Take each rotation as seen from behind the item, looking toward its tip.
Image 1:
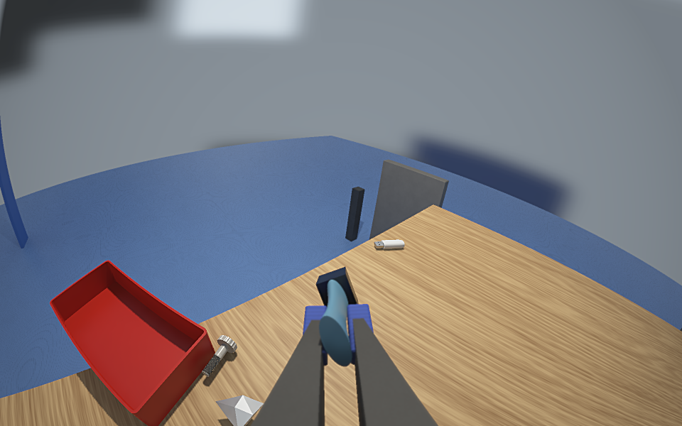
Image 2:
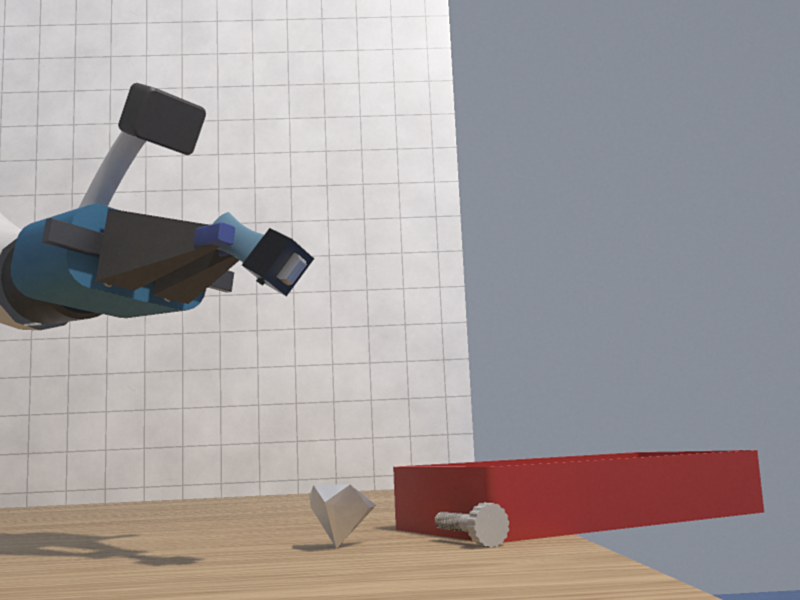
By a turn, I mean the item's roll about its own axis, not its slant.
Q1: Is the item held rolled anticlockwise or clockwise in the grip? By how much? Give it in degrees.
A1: anticlockwise, 18.3 deg
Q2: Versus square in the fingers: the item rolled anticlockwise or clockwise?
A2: anticlockwise
